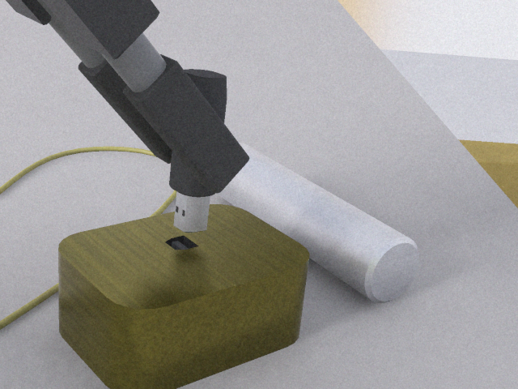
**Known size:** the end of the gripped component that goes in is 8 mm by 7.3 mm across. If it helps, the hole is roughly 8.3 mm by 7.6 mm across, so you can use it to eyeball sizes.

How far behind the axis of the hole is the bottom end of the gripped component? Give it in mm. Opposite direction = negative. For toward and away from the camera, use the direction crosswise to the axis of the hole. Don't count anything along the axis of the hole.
1
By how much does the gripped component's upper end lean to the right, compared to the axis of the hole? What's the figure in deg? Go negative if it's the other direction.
2.0
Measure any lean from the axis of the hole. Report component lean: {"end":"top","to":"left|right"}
{"end":"top","to":"right"}
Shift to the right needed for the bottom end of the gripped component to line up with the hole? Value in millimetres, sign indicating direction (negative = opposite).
-2
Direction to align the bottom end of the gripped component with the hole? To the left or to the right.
Left
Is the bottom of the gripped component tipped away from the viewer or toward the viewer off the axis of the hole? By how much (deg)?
5.2° toward
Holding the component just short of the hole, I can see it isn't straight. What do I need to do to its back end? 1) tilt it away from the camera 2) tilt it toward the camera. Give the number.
2
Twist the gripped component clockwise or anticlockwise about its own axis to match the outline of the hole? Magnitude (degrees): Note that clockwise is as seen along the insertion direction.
0.0°
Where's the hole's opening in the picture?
(180, 243)
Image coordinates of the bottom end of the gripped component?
(188, 227)
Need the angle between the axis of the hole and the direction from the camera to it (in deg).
63.5
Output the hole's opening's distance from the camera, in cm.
23.7 cm
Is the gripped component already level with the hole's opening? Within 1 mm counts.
No
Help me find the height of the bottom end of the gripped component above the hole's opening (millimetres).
5
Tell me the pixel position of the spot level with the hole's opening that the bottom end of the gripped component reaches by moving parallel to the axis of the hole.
(188, 241)
